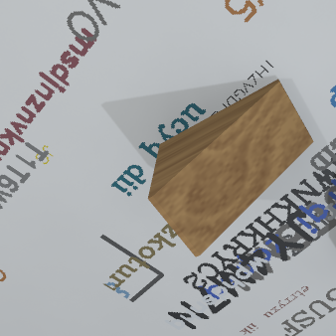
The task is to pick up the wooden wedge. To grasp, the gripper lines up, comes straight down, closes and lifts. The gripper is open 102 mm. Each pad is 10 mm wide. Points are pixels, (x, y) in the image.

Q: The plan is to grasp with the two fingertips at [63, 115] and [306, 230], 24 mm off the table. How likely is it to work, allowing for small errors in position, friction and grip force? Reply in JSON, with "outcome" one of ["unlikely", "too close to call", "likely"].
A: {"outcome": "too close to call"}
